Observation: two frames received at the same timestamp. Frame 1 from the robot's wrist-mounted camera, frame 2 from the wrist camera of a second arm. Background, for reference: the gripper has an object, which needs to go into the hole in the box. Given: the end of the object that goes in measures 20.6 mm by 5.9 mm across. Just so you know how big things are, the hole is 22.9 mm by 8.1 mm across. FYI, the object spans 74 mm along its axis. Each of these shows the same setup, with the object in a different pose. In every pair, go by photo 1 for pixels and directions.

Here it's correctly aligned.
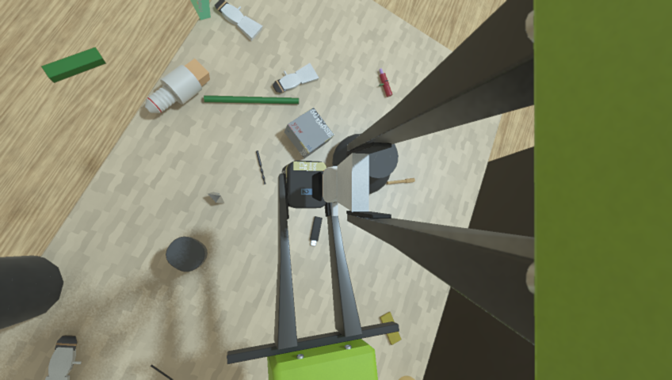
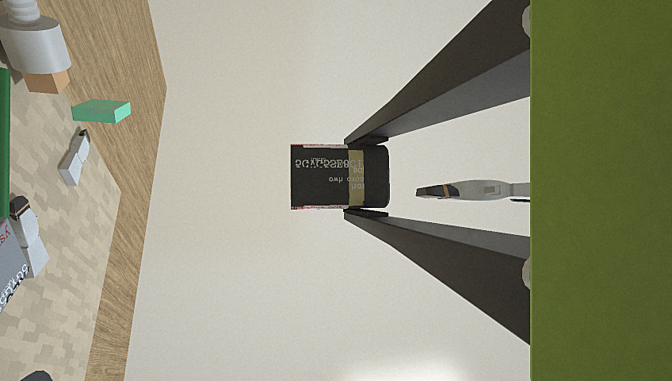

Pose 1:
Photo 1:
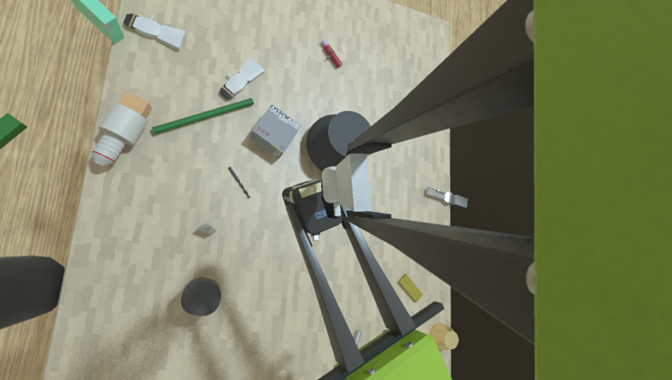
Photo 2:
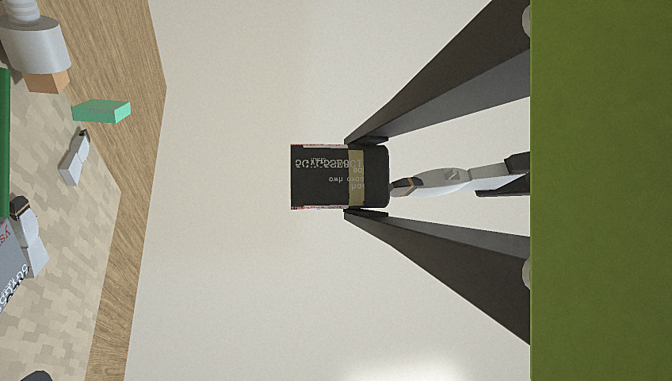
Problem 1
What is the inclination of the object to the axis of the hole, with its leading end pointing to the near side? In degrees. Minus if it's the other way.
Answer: -6
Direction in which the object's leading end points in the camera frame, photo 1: [-0.28, 0.01, 0.96]

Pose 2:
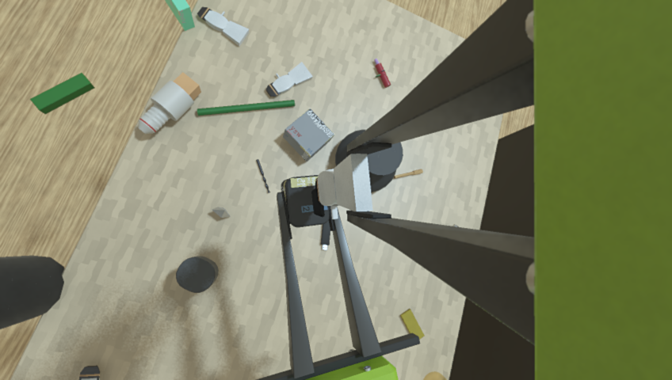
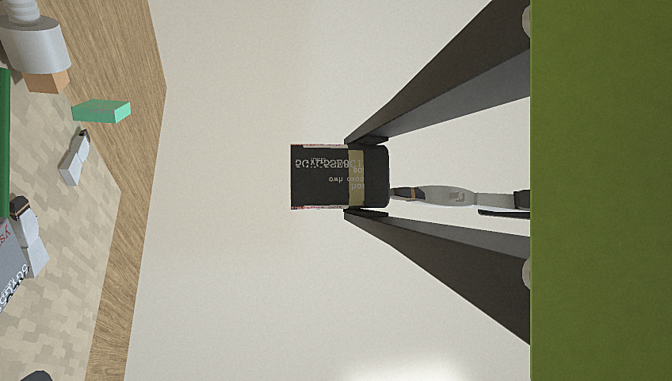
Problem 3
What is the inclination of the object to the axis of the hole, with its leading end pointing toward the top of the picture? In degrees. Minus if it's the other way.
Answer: -3
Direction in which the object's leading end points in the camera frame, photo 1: [-0.34, 0.05, 0.94]

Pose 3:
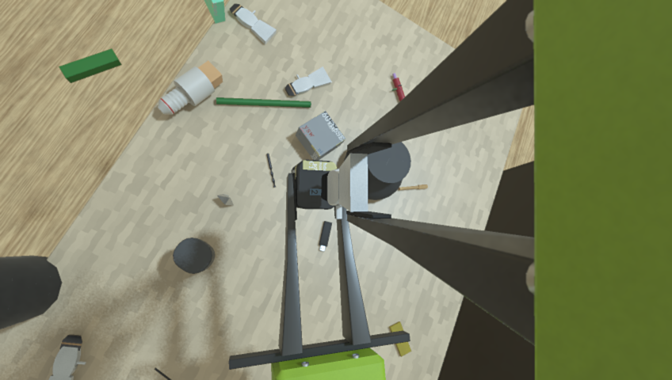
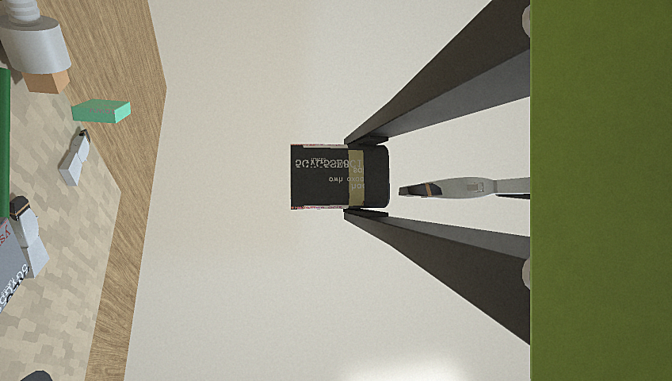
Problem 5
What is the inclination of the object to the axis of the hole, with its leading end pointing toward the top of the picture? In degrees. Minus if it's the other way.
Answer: -1
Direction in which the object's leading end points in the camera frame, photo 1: [-0.22, 0.05, 0.98]

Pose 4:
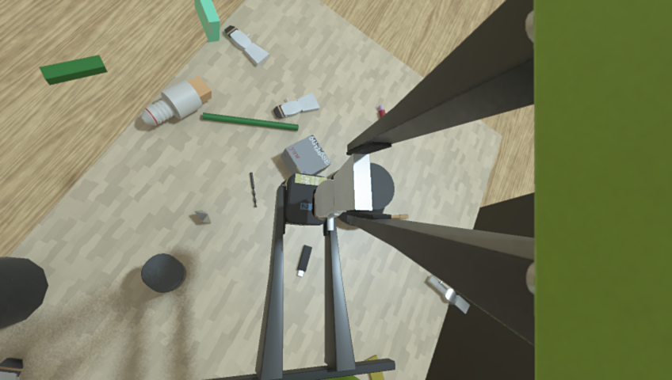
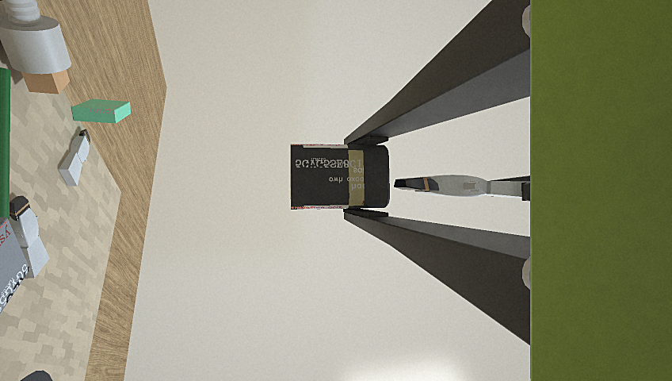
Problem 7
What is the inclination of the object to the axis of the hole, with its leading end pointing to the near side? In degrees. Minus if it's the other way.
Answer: +5
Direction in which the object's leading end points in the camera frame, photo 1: [-0.38, 0.22, 0.90]
